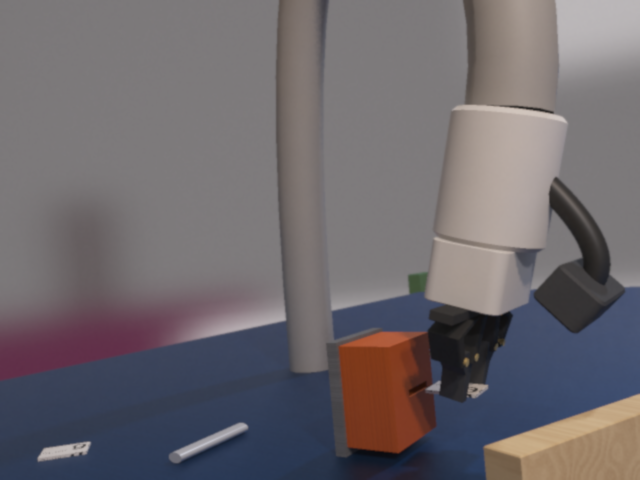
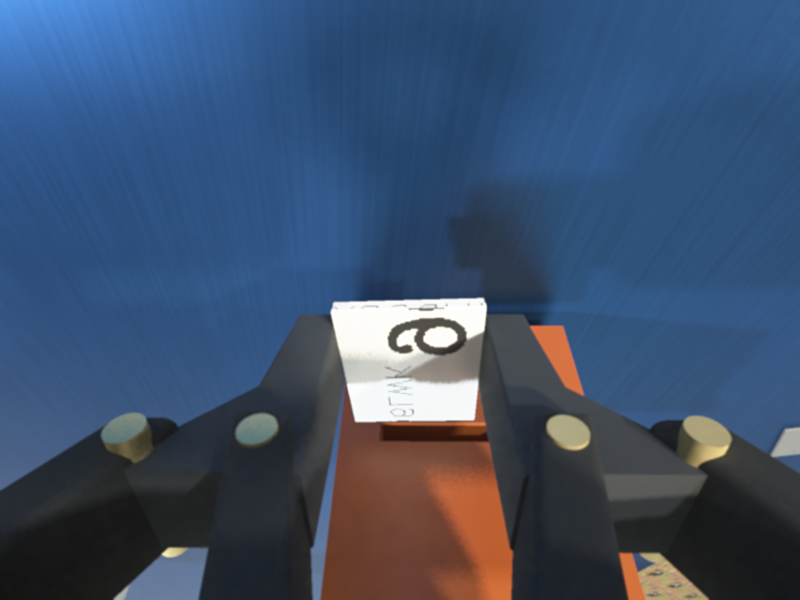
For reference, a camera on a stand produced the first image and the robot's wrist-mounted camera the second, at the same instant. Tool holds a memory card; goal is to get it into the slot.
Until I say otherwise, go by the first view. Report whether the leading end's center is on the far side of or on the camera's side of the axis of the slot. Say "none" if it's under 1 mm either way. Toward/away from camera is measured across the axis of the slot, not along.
far side
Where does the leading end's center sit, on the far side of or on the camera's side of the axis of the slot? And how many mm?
far side, 5 mm
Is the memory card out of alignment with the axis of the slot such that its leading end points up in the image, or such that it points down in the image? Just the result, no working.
up
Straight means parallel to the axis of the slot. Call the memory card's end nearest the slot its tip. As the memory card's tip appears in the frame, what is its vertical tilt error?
Tip tilted up
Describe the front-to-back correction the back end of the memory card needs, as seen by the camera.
Leaning toward the camera
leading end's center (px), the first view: (432, 386)
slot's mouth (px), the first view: (418, 388)
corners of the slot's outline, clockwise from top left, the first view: (408, 390), (426, 381), (426, 386), (409, 396)
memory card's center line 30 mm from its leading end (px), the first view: (478, 391)
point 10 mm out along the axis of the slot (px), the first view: (432, 389)
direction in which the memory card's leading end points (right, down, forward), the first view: [-0.85, 0.03, 0.52]
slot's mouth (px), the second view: (440, 432)
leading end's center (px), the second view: (414, 416)
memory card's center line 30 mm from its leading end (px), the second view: (408, 313)
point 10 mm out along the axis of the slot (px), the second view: (443, 408)
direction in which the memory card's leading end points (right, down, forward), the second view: [0.05, 0.73, 0.69]
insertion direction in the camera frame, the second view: [0.02, 0.69, 0.73]
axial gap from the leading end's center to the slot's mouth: 7 mm
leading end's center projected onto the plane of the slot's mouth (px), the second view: (414, 433)
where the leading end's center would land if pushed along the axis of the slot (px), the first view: (422, 386)
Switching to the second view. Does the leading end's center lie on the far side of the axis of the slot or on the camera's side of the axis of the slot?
camera's side
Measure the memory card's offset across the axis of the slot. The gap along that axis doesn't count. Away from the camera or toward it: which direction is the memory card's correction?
Away from the camera.
